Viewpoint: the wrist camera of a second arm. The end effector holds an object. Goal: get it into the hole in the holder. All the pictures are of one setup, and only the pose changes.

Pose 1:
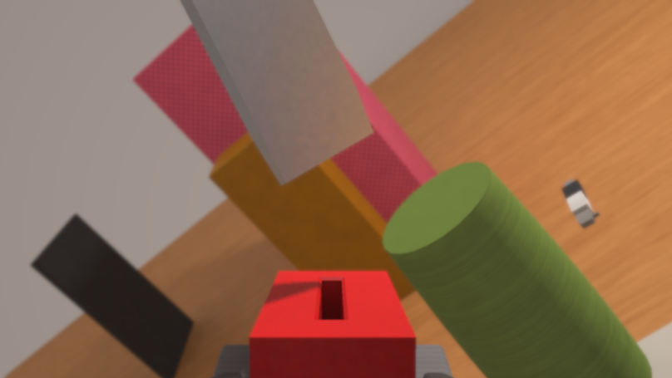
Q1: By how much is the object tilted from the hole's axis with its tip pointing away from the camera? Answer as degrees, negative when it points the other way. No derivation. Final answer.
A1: 2
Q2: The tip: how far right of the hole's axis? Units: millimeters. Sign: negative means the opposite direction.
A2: 0.0
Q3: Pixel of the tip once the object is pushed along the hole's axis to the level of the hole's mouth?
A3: (331, 286)
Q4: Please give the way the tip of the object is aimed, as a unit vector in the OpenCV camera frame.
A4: [0.45, 0.88, 0.13]
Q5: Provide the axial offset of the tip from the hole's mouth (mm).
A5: 20.9

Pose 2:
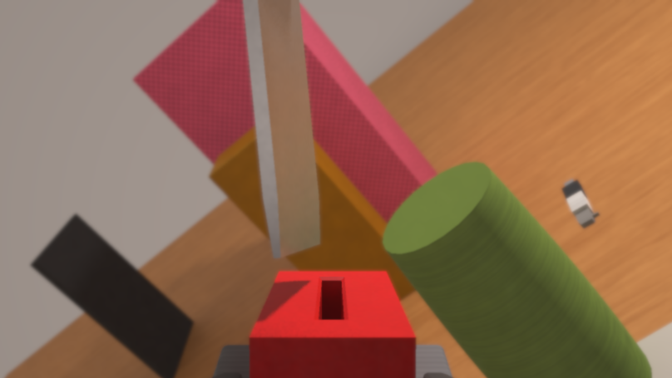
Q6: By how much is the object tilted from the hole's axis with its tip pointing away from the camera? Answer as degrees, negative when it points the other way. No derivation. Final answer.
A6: -5
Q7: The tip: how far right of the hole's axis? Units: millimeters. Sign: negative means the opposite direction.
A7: -4.7
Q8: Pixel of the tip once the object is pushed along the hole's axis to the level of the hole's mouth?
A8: (300, 295)
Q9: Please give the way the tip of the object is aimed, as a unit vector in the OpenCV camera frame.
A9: [0.10, 0.99, 0.02]
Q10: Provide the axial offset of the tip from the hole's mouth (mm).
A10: 6.9

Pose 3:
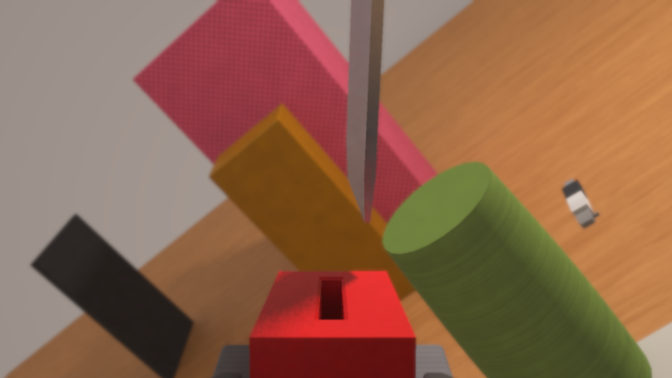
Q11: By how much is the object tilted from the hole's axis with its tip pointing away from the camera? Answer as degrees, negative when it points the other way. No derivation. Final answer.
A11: 15
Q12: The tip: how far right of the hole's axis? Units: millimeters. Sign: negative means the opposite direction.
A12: 4.4
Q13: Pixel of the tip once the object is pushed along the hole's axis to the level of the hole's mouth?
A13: (357, 263)
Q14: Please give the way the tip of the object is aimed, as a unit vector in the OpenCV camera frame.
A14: [-0.02, 0.93, 0.36]
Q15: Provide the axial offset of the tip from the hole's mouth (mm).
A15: 12.8

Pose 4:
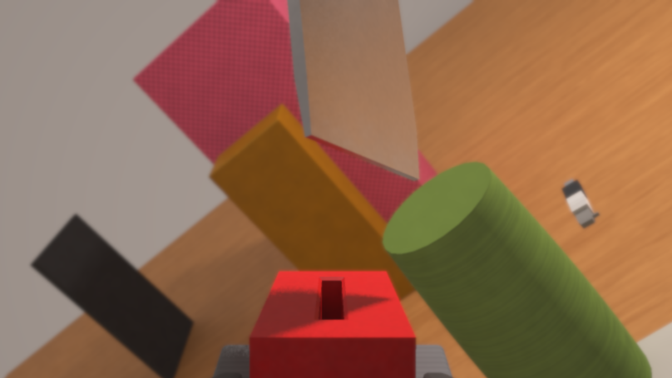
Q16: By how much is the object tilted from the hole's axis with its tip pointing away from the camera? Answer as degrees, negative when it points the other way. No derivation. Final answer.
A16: -21
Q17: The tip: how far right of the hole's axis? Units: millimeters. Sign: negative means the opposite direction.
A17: 5.3
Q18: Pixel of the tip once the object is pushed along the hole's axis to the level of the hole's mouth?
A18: (367, 307)
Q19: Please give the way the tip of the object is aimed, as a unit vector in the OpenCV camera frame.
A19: [0.10, 0.96, -0.25]
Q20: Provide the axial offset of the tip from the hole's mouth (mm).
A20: 20.4

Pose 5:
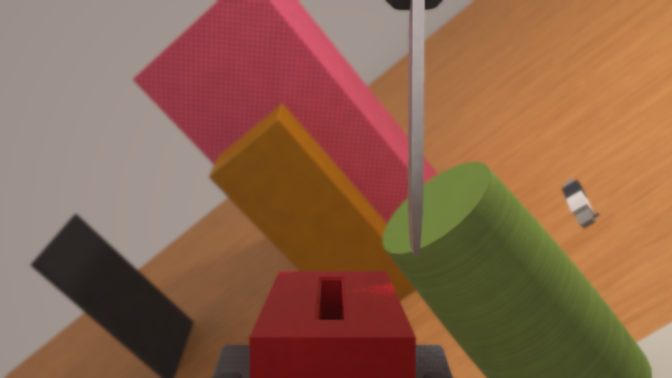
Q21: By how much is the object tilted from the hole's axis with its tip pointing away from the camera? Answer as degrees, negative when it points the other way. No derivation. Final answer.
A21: -4
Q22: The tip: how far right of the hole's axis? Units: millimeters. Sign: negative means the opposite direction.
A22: 13.9
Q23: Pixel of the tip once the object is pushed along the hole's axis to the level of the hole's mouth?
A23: (414, 265)
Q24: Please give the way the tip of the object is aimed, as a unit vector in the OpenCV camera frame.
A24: [0.00, 1.00, 0.03]
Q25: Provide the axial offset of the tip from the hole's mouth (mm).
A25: 2.8

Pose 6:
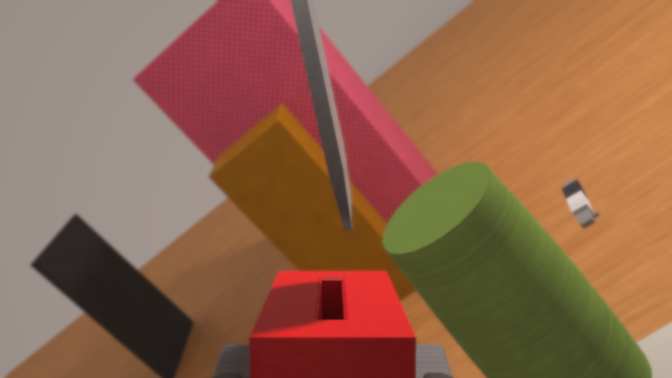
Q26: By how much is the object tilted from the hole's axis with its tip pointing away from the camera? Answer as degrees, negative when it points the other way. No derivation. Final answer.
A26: 7
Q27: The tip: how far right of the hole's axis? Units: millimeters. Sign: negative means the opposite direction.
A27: 2.5
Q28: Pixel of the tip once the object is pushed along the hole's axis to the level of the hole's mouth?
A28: (348, 292)
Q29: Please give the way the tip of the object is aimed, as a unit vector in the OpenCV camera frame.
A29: [0.21, 0.95, 0.22]
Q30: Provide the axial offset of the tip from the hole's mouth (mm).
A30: 12.9

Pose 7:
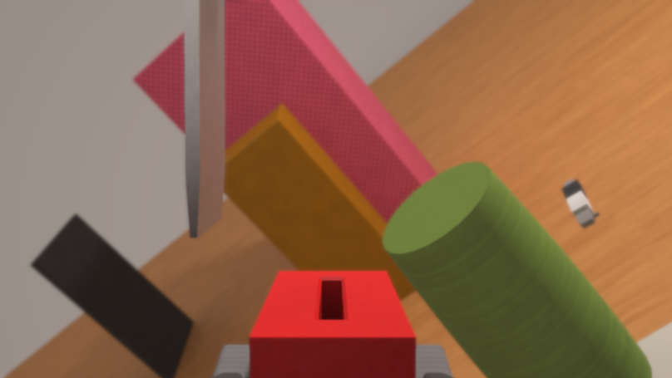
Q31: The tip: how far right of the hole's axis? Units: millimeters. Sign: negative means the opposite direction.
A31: -18.9
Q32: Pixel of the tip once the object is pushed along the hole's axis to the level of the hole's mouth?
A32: (209, 287)
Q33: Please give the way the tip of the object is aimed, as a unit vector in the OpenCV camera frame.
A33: [-0.02, 0.99, 0.11]
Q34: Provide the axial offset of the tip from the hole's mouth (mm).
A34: 9.8

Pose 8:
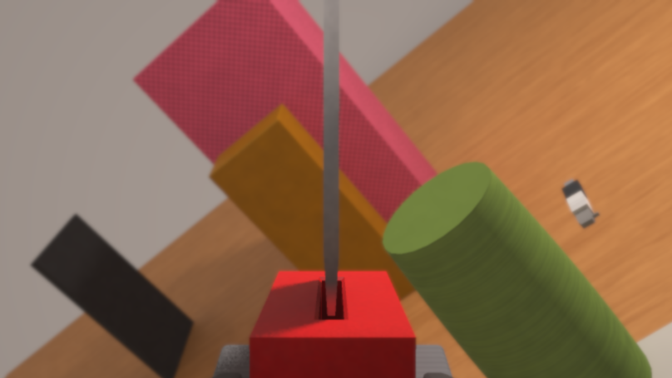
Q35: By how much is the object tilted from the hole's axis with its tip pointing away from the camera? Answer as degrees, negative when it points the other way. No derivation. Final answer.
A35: 0
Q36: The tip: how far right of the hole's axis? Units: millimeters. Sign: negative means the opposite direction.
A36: 0.0
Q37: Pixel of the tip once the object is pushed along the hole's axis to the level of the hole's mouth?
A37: (331, 295)
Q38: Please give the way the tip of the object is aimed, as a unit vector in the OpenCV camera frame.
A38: [0.00, 0.99, 0.11]
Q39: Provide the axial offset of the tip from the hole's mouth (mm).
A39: 0.2
